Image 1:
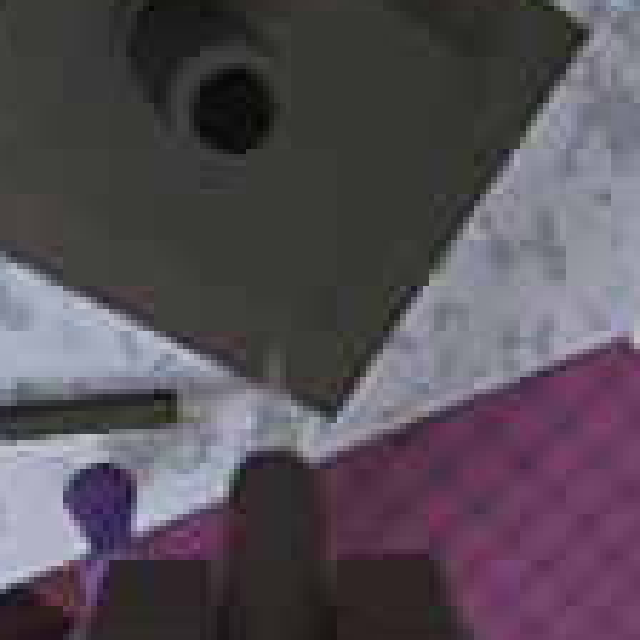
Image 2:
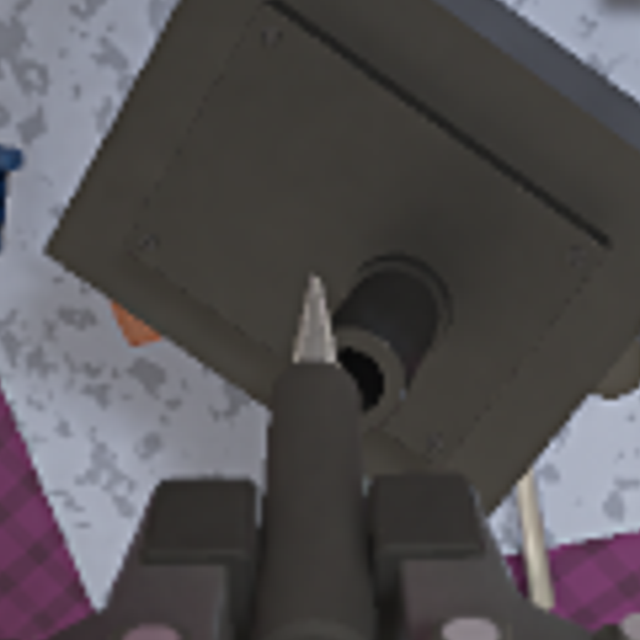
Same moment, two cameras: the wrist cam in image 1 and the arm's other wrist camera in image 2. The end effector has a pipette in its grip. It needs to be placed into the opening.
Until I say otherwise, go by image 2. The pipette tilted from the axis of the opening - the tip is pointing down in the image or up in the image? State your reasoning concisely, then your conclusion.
Tip at (315, 279)
50 mm back along its center line: (314, 402)
If it were straight, that would be at (229, 370)
The difference has a component of 30.8 px down in the image
At about 7.18 px/mm, that's 30.8 / 7.18 = 4.3 mm
Its tail end leans asin(4.3 / 50) = 5° that way, so its tip points up in the image
Answer: up
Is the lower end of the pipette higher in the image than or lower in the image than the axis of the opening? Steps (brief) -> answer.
Tip at (315, 279), opening at (349, 382)
Gap along the axis ≈ 33.9 mm
Pushed straight in, it lands at (355, 236)
Its miss has a component of 145.7 px up in the image
Scale that way ≈ 4.96 px/mm
Offset = 145.7 / 4.96 = 29.4 mm
Answer: higher
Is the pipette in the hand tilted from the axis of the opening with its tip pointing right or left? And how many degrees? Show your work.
Tip at (315, 279)
50 mm back along its center line: (314, 402)
If it were straight, that would be at (229, 370)
The difference has a component of 82.2 px right
At about 7.33 px/mm, that's 82.2 / 7.33 = 11.2 mm
Its tail end leans asin(11.2 / 50) = 13° that way, so its tip points left
Answer: 13 degrees left
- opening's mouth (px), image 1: (234, 111)
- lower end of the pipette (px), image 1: (275, 358)
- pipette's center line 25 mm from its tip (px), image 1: (275, 418)
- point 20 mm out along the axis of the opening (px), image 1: (260, 145)
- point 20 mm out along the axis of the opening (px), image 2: (327, 415)
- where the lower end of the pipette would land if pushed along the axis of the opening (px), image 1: (232, 281)
